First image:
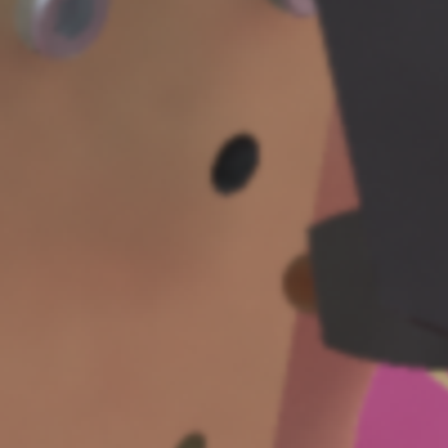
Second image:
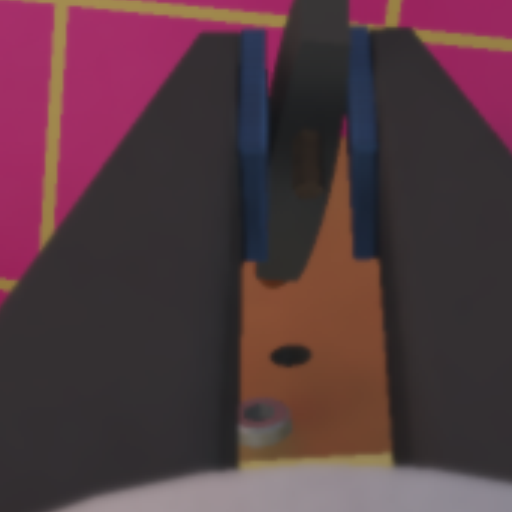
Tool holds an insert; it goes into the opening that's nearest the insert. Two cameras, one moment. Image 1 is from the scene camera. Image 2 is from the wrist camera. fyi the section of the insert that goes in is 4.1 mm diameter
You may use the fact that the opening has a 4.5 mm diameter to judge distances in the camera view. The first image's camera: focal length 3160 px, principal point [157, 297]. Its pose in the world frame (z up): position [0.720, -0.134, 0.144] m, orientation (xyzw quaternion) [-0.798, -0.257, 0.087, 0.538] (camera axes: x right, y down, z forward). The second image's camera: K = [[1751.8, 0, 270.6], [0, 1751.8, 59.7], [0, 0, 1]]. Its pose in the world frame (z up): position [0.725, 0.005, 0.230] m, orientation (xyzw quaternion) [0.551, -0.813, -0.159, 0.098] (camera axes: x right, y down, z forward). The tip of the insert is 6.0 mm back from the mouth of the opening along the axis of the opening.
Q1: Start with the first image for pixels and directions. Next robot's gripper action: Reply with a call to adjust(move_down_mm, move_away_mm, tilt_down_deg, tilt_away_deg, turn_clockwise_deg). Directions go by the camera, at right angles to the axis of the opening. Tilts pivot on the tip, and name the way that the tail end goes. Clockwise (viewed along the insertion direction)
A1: adjust(-4.9, -4.6, 17, 24, 0)
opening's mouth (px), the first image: [235, 164]
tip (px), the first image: [301, 284]
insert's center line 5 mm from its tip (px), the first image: [342, 282]
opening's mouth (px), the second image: [290, 355]
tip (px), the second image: [271, 276]
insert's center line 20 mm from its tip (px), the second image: [295, 162]
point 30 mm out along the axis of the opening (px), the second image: [268, 96]
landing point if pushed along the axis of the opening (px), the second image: [276, 325]
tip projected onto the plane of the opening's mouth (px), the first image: [239, 249]

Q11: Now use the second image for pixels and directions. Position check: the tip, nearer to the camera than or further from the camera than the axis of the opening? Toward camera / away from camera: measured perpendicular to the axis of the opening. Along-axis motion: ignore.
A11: further
